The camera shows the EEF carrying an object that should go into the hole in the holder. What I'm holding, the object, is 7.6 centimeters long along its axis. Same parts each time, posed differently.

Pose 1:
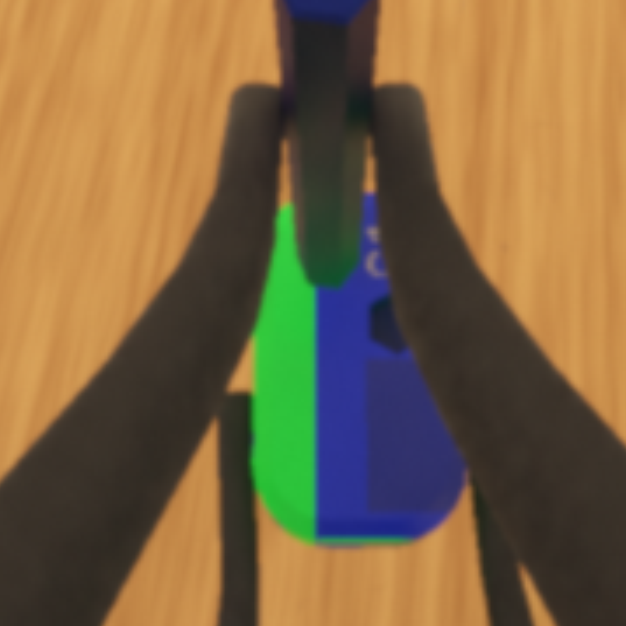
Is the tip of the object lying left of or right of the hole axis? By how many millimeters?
Left, 7.0 mm
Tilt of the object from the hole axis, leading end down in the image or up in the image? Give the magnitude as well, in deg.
0 deg
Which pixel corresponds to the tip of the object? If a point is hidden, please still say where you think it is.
[327, 260]
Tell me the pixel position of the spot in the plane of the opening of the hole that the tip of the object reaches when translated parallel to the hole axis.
[327, 279]

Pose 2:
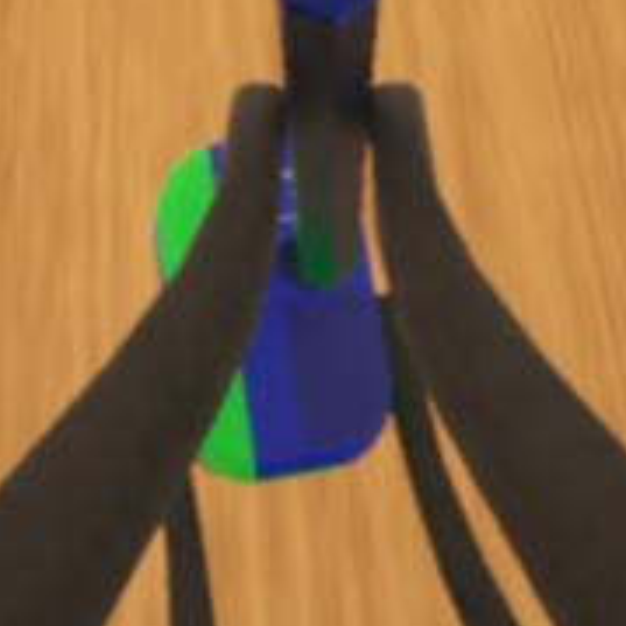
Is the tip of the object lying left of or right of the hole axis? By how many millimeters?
Right, 1.0 mm
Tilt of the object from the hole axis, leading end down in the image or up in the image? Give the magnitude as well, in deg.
Down, 5 deg
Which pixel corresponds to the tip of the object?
[327, 260]
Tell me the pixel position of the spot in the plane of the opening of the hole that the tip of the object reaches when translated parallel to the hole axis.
[315, 271]

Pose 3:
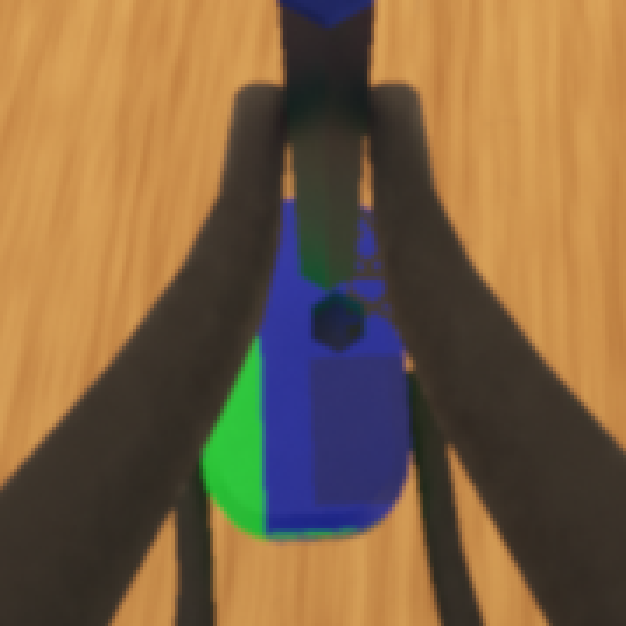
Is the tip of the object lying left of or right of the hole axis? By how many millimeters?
Left, 1.1 mm
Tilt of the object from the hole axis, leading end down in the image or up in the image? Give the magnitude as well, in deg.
0 deg
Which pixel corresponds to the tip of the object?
[327, 260]
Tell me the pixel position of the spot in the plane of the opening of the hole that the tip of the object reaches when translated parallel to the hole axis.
[327, 290]

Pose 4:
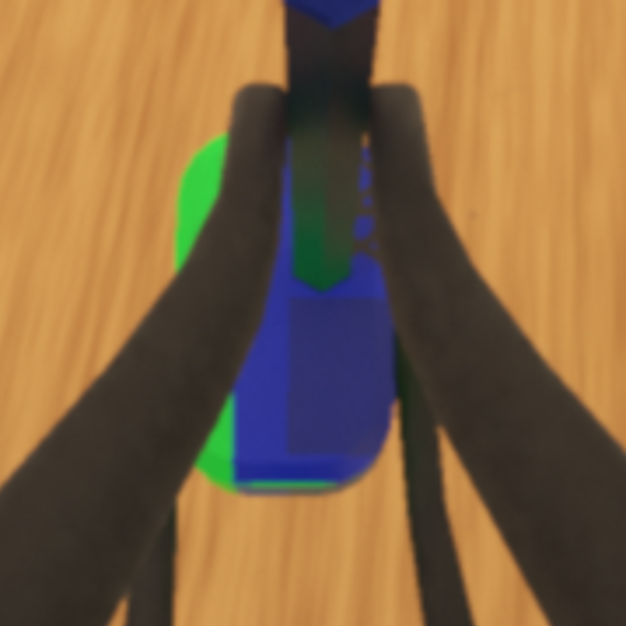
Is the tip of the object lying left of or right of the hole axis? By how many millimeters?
0.0 mm
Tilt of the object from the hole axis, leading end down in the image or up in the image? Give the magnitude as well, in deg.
0 deg
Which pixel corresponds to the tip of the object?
[321, 260]
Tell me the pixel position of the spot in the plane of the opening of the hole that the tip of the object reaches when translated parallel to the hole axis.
[321, 260]
